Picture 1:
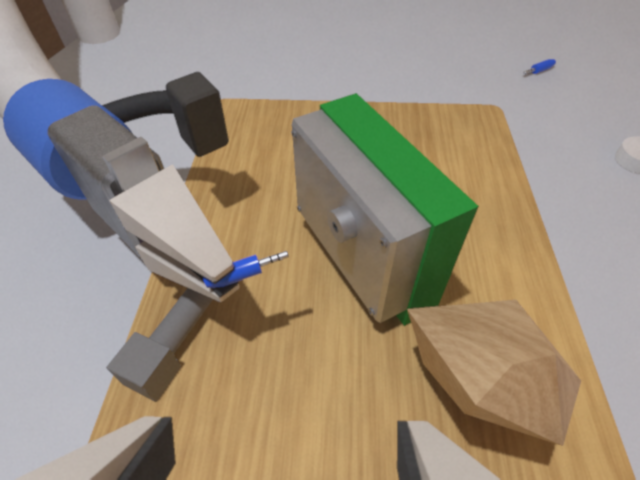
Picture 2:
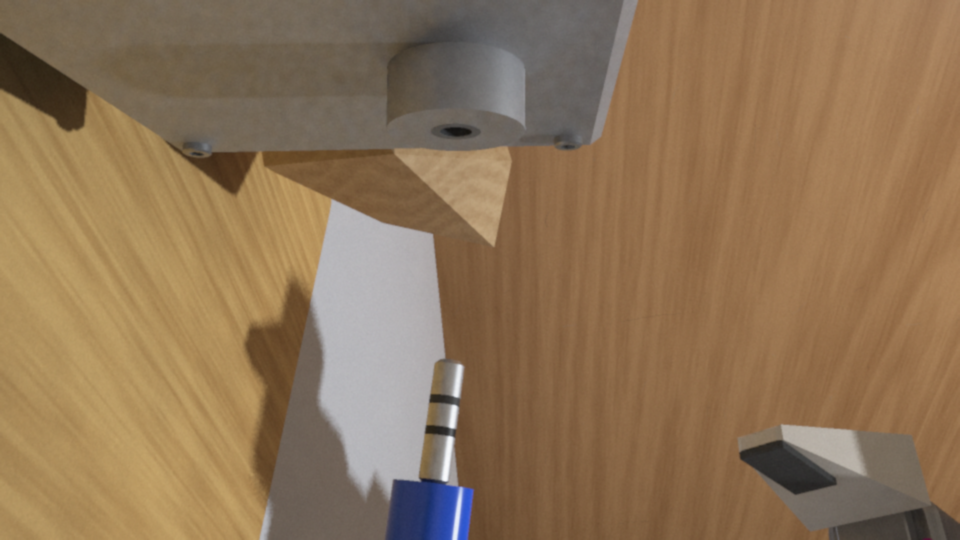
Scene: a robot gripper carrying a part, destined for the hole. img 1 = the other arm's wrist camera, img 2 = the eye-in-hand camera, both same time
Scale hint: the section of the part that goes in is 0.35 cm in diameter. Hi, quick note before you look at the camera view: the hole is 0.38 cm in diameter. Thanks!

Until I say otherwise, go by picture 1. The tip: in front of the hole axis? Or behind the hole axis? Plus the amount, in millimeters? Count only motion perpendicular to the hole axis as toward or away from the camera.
1.1 mm in front
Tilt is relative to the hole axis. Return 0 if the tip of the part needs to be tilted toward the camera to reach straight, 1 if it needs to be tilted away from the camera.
1
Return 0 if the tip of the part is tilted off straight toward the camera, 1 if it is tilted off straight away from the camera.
0
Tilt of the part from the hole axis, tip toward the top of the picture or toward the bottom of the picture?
Down
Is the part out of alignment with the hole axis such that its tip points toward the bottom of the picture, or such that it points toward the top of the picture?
Down
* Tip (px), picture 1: [288, 253]
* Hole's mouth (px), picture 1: [335, 227]
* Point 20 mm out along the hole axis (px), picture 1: [298, 242]
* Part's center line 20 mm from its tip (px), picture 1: [246, 268]
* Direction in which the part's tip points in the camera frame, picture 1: [0.94, -0.32, 0.10]
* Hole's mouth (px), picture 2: [455, 131]
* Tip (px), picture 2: [450, 361]
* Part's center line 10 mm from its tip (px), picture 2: [438, 448]
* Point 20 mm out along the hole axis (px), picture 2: [455, 300]
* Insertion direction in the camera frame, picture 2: [0.00, -0.99, 0.15]
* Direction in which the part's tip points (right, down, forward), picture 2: [0.12, -0.94, 0.31]
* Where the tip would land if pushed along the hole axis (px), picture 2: [451, 139]
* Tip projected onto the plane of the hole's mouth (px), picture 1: [338, 232]
